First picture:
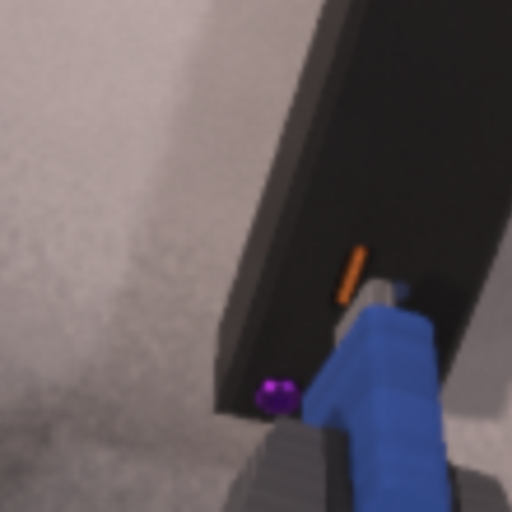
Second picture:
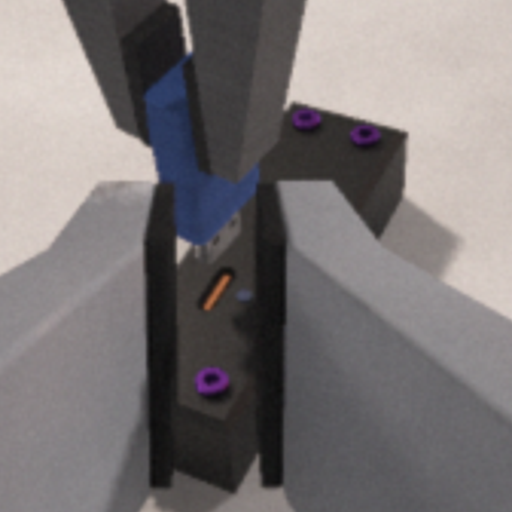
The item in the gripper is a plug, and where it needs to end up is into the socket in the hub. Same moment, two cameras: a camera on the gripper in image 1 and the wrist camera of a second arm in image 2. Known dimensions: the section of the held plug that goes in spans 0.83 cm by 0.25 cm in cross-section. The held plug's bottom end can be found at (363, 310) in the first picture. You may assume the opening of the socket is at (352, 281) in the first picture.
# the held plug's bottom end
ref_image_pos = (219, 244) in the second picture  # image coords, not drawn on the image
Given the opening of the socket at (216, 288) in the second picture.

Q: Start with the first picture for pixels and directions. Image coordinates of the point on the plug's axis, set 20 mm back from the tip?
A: (373, 464)
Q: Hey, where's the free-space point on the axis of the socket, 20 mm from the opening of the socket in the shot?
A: (364, 418)
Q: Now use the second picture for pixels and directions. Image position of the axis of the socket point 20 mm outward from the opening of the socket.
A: (204, 181)
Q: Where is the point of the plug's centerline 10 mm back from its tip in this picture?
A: (212, 192)
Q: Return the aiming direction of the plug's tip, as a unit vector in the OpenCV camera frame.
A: [0.08, 0.63, 0.77]
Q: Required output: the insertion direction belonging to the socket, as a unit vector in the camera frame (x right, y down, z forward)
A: [0.06, 0.66, 0.75]
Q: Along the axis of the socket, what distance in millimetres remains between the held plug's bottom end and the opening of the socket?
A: 6.9 mm
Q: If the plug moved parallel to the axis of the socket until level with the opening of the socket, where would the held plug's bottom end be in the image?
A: (223, 279)
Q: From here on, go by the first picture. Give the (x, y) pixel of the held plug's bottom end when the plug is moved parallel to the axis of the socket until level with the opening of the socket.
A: (359, 266)
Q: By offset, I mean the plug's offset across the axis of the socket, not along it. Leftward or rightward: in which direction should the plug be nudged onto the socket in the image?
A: Leftward
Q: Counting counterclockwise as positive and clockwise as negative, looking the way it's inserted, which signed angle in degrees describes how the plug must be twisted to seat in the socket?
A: 10°
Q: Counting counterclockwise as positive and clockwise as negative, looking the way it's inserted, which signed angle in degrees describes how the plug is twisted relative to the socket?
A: -10°
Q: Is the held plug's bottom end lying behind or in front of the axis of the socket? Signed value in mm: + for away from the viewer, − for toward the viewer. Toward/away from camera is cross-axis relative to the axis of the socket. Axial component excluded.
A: -1.8
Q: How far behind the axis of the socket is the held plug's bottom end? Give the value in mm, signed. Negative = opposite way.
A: -1.8
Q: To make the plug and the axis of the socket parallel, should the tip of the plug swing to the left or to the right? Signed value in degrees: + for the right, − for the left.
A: -1
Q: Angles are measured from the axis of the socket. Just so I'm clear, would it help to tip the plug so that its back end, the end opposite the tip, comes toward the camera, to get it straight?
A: Yes
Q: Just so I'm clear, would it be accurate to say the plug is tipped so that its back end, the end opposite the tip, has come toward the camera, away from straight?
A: No
